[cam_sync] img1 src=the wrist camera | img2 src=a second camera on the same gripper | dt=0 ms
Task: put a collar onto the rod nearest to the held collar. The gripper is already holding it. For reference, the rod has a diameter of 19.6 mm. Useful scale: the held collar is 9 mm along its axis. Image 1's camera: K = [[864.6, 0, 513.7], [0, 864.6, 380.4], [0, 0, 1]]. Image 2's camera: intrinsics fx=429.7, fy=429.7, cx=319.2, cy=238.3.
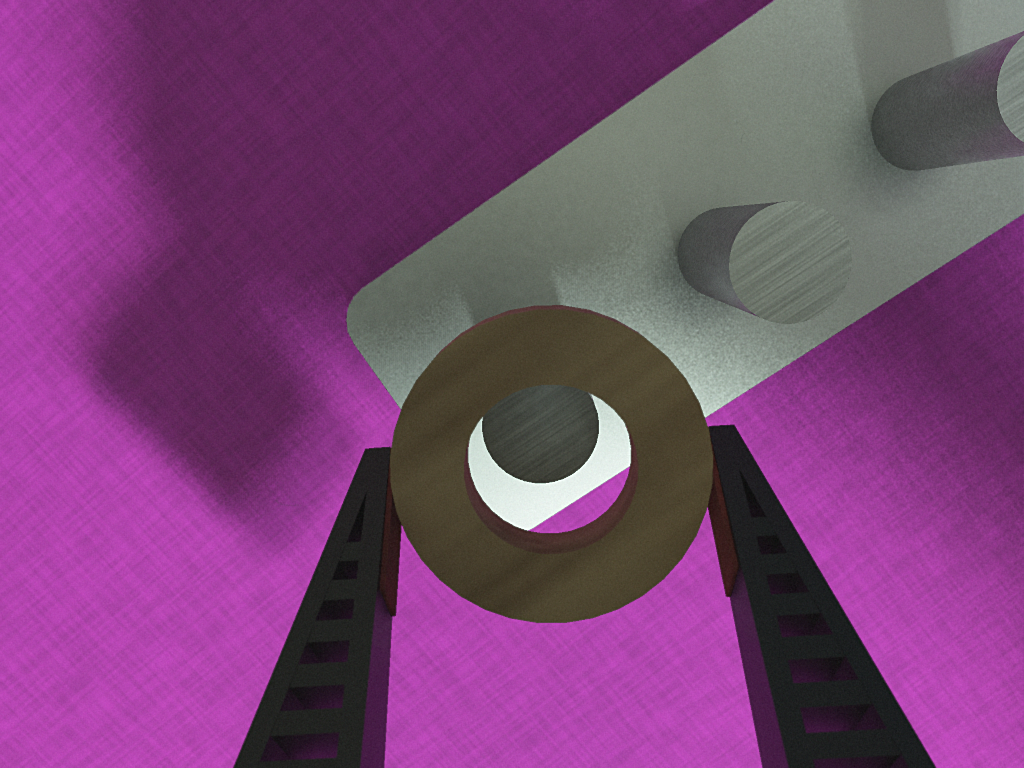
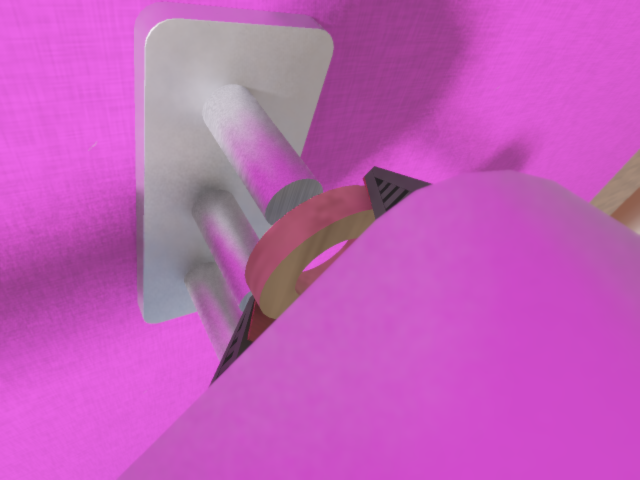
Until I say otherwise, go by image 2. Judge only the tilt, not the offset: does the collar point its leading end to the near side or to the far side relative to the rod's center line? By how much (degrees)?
Near side, 1 degree
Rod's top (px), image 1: (540, 427)
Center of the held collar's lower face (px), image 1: (549, 455)
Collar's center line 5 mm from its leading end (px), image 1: (550, 463)
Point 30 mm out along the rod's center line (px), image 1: (542, 479)
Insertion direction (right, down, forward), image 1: [0.02, -0.18, 0.98]
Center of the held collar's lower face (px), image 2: (317, 244)
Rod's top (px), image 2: (294, 203)
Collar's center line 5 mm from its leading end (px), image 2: (326, 257)
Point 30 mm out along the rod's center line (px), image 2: (347, 279)
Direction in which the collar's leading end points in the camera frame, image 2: [-0.51, -0.72, 0.47]
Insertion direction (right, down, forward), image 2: [-0.50, -0.71, 0.49]
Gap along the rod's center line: 16 mm
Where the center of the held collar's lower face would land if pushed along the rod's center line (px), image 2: (291, 206)
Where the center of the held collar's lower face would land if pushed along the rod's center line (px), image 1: (547, 430)
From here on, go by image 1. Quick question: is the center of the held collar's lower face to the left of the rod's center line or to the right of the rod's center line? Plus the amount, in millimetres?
Right, 1 mm
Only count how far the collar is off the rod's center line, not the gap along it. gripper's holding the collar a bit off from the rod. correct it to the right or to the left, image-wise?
to the left
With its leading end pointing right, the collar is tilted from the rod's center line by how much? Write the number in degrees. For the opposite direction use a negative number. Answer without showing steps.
0
